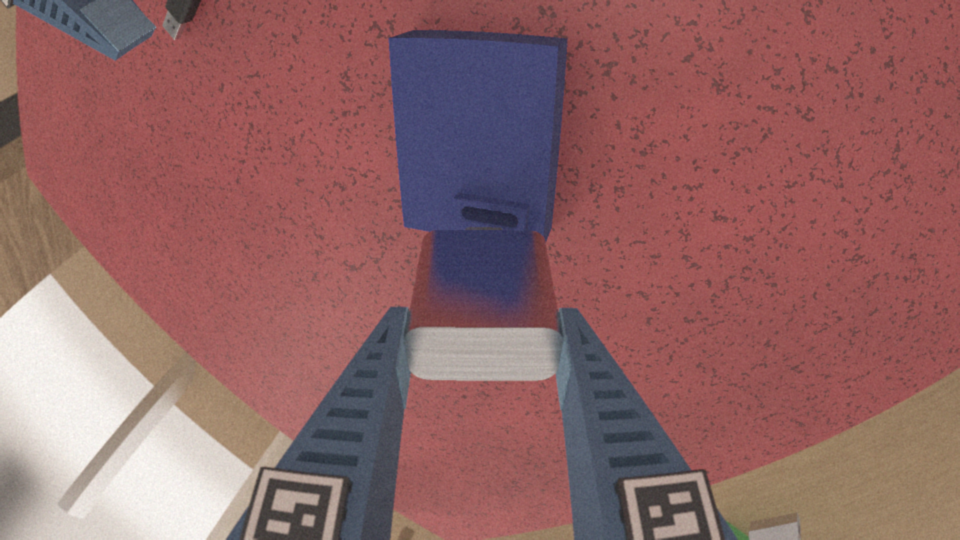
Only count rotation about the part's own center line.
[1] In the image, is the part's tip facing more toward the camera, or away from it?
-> Away
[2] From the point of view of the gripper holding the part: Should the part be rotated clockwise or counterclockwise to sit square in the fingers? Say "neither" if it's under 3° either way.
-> neither
